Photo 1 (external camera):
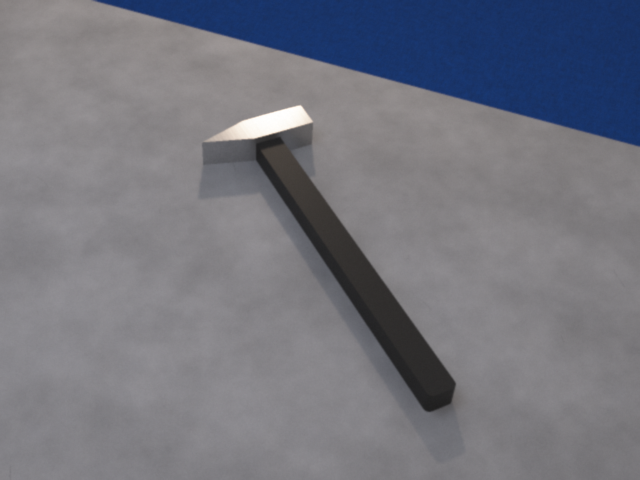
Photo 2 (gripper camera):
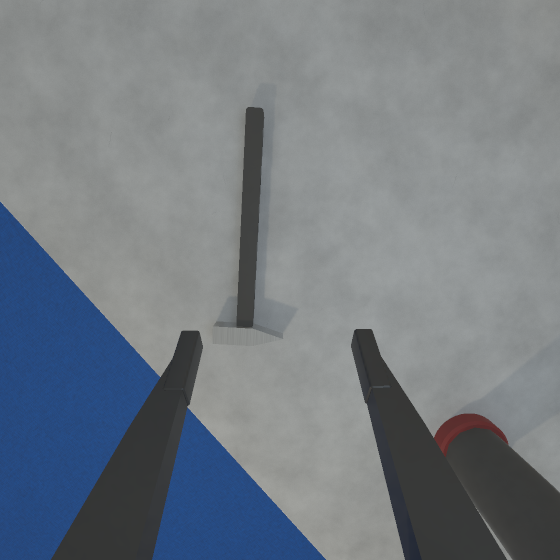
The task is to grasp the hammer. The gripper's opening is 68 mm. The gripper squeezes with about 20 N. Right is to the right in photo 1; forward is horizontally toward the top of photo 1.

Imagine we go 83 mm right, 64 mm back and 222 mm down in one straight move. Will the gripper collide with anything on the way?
No
